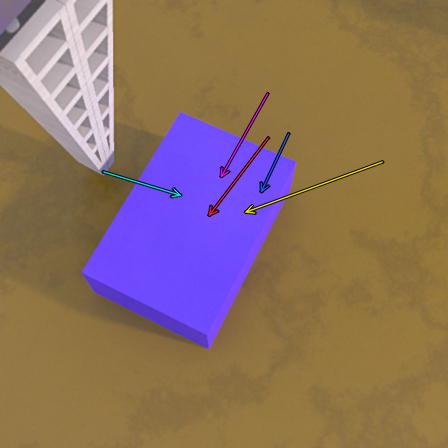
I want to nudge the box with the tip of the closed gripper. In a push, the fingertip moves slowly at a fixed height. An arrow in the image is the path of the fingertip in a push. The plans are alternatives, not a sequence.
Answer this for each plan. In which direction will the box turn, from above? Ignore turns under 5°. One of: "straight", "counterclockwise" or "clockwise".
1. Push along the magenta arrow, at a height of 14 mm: straight
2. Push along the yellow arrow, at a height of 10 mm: counterclockwise
